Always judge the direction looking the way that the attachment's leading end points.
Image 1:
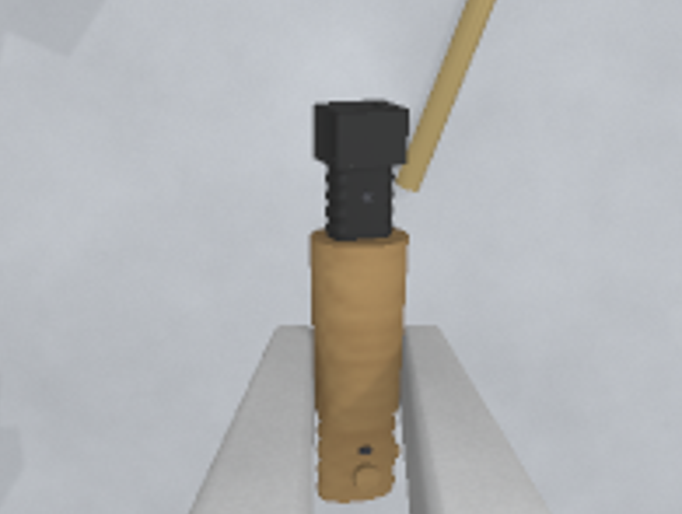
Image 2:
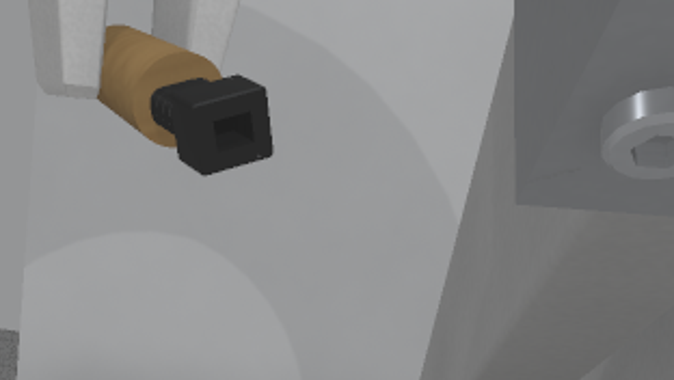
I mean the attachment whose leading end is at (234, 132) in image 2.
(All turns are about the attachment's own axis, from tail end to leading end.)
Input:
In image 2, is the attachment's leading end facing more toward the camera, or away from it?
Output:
Toward

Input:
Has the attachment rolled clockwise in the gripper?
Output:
Yes
